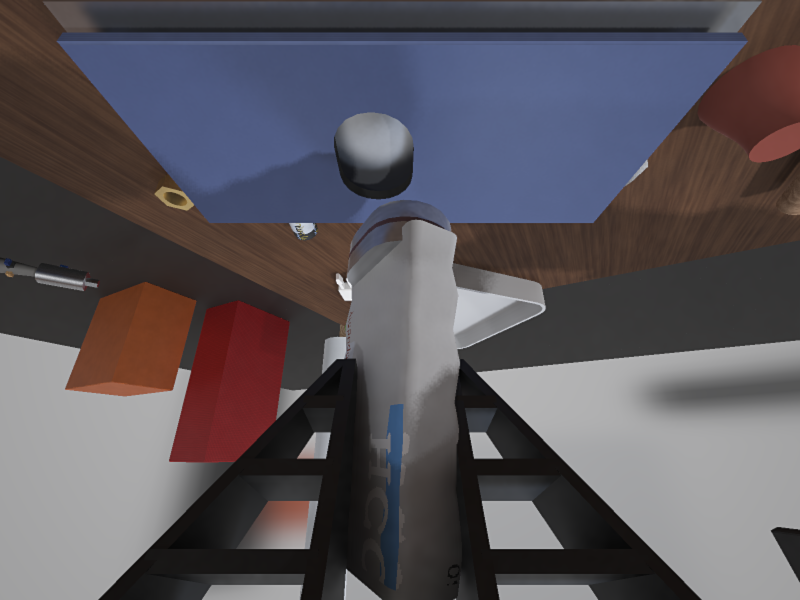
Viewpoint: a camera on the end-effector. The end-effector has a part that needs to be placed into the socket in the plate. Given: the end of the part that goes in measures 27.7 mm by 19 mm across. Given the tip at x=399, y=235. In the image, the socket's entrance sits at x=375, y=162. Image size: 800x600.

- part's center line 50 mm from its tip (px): x=385, y=472
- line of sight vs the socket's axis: 44°
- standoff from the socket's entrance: 20.5 mm
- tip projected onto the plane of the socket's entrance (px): x=399, y=169

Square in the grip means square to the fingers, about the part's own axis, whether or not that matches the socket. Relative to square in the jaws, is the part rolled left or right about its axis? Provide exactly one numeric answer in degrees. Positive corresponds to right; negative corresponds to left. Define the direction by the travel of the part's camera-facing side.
30

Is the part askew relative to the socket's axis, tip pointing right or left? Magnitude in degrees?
right, 3°

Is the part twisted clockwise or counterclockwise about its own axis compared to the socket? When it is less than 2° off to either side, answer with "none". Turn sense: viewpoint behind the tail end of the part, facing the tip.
clockwise

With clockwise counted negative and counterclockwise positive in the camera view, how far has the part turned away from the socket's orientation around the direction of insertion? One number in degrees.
-30°

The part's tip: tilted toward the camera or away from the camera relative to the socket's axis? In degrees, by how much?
0°

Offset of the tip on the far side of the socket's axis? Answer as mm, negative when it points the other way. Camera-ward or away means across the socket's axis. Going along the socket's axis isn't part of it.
2.1

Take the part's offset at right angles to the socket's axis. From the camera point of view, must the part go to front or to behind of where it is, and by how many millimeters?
To front, 2.1 mm

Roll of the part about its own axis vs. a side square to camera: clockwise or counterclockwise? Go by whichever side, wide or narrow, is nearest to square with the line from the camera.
clockwise
